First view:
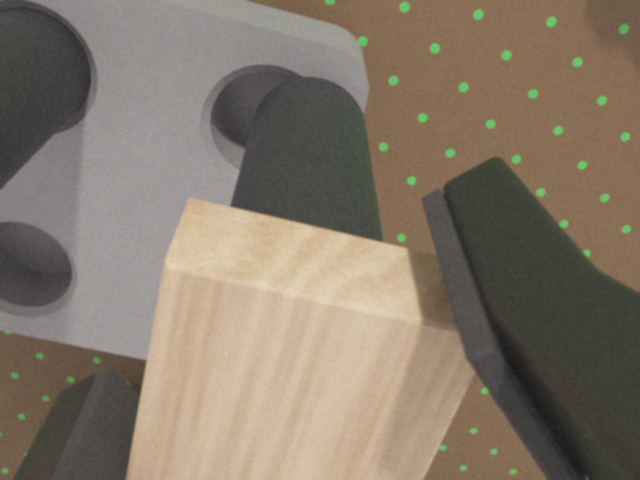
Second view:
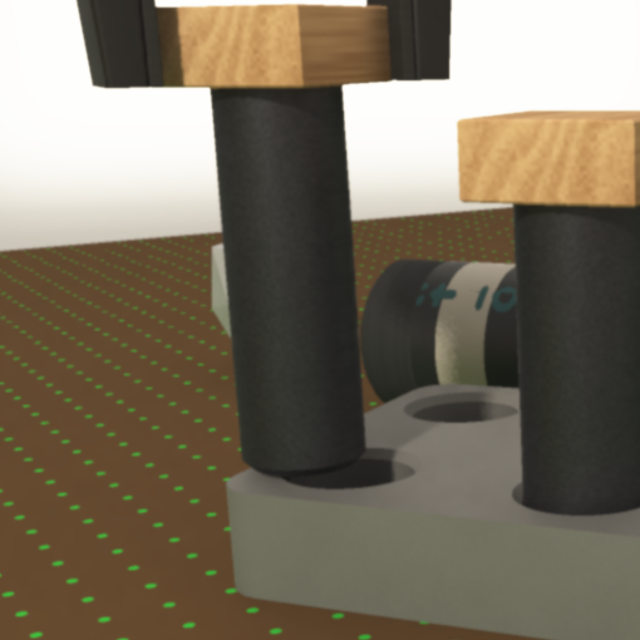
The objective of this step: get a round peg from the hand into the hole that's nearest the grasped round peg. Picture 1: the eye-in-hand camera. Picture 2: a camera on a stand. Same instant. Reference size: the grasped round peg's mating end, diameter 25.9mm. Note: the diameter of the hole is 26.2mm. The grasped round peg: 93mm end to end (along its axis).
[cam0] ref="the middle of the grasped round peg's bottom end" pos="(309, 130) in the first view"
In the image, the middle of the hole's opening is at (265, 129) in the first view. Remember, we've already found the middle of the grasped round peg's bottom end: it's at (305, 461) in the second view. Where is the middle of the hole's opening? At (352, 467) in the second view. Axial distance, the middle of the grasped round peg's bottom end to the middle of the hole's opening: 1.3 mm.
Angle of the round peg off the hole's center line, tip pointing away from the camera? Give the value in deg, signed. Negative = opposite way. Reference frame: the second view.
0
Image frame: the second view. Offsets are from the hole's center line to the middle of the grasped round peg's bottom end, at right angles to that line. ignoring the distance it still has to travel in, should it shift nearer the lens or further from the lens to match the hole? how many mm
nearer the lens, 2.8 mm
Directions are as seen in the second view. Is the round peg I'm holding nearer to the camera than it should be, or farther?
It's farther than it should be.
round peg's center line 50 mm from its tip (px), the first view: (303, 236)
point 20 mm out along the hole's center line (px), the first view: (258, 163)
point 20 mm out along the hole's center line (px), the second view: (346, 375)
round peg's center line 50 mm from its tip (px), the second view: (287, 226)
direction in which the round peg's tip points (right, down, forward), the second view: [0.01, 0.97, 0.26]
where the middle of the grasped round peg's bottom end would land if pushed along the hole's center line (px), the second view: (305, 467)
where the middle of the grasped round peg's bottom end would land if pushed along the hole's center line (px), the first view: (309, 128)
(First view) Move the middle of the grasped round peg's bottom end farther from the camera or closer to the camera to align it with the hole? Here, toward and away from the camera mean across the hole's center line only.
farther
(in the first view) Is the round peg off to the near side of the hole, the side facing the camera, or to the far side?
near
